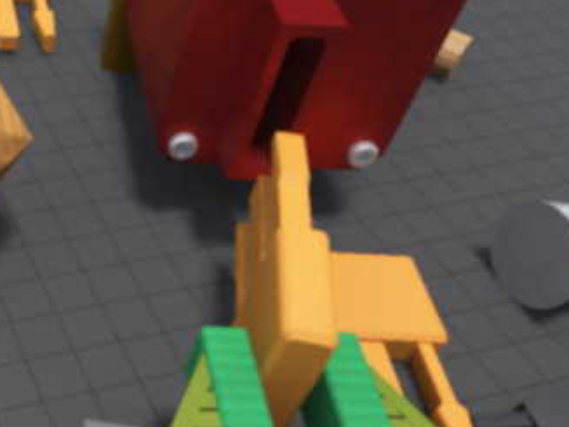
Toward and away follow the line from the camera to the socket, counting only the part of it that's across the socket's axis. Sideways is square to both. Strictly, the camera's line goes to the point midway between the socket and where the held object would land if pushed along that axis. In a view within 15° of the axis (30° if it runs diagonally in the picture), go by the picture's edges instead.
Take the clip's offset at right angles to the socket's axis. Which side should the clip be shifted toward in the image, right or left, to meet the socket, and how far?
Right, 7 mm
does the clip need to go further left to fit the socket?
no
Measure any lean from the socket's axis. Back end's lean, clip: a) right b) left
b
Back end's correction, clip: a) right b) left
a
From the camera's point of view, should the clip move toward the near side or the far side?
Toward the near side.
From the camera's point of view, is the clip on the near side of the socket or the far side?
The far side.
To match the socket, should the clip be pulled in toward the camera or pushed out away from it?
Pulled in
